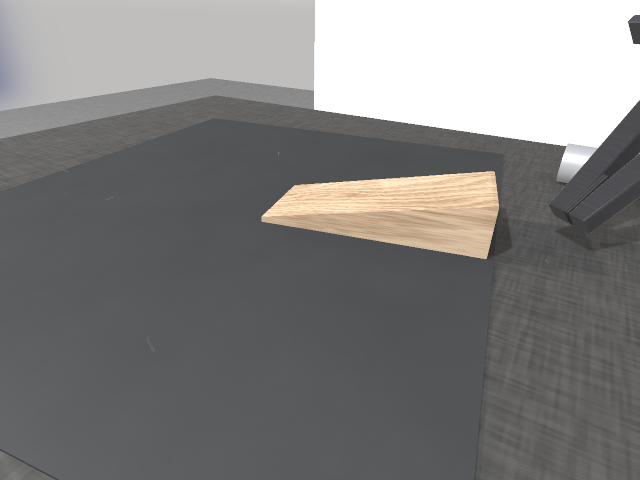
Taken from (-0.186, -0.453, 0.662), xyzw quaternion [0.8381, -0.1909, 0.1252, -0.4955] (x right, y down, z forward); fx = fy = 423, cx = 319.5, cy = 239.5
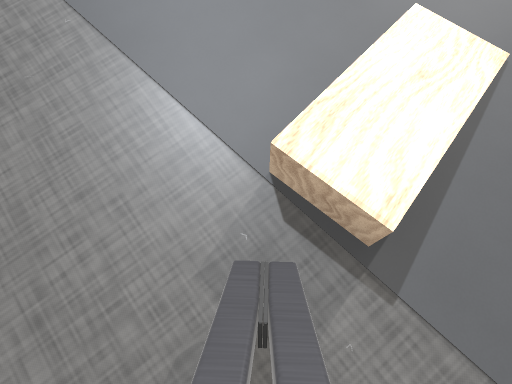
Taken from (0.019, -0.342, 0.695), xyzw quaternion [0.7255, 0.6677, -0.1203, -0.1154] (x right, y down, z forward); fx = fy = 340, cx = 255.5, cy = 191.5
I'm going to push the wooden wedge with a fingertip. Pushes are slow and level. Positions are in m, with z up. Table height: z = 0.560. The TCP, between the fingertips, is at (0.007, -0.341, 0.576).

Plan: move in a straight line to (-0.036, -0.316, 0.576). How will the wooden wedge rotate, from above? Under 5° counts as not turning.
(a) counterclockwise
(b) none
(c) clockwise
c

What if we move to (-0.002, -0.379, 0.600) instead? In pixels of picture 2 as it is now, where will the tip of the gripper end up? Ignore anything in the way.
(126, 242)

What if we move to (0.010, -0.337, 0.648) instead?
(297, 237)
